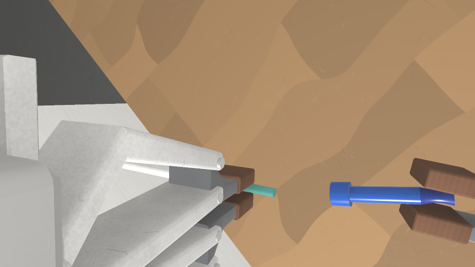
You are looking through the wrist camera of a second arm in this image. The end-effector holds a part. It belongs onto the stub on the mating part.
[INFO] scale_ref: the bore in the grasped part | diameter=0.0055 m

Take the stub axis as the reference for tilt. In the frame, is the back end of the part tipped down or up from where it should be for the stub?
up

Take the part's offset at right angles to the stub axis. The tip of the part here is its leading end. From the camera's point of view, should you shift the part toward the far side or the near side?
The near side

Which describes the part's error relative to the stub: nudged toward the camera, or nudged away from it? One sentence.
It's nudged away from the camera.

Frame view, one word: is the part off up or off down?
up

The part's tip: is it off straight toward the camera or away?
Away, by 3°.

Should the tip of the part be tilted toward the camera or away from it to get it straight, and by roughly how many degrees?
Toward the camera, 3°

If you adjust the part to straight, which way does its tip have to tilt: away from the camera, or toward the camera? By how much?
Toward the camera, 3 degrees
